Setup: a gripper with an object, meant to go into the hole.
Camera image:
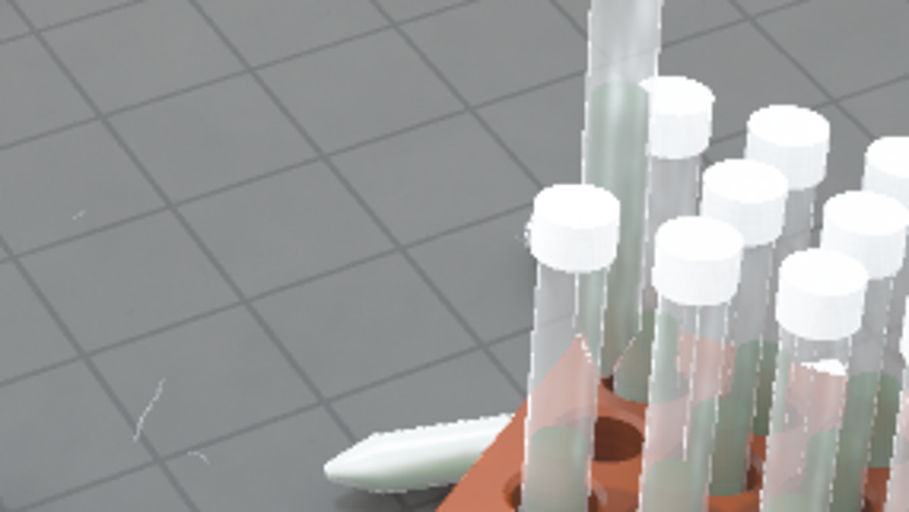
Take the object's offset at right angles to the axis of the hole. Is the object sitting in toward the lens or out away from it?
out
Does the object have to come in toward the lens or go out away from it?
in
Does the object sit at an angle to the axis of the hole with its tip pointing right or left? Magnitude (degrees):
1° right
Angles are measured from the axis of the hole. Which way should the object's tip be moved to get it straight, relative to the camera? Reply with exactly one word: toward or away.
toward
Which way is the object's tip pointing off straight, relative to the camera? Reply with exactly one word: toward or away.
away
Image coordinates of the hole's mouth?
[602, 434]
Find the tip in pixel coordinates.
[604, 372]
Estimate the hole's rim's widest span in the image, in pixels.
87
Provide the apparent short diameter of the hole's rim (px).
48
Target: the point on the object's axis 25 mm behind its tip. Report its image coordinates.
[611, 258]
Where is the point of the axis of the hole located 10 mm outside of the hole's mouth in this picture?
[606, 387]
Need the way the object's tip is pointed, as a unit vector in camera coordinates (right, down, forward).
[-0.06, 0.78, 0.62]
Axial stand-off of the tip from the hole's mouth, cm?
1.03 cm
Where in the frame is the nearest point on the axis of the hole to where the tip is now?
[606, 386]
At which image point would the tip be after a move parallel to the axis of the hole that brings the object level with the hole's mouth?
[600, 420]
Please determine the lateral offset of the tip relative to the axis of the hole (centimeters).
0.43
